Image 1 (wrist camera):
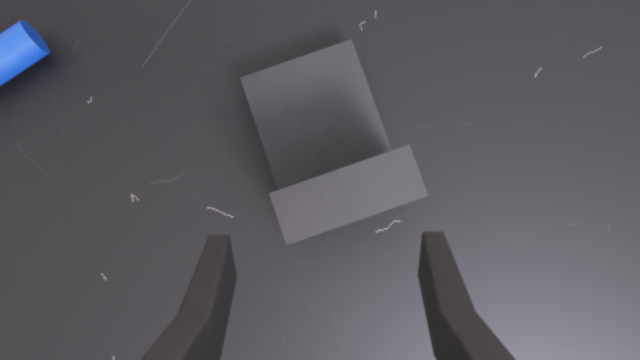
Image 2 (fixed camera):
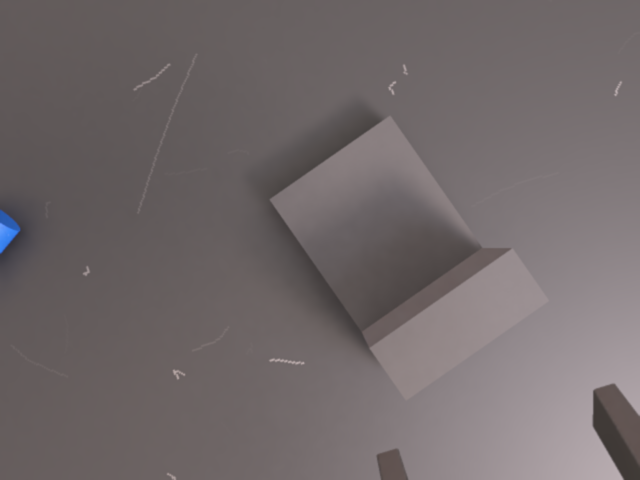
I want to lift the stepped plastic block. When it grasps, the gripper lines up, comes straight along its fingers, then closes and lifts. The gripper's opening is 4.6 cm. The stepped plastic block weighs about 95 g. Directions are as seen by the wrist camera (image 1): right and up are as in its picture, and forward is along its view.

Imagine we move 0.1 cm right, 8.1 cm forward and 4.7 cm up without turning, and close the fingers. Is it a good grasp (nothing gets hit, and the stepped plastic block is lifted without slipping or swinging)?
No.
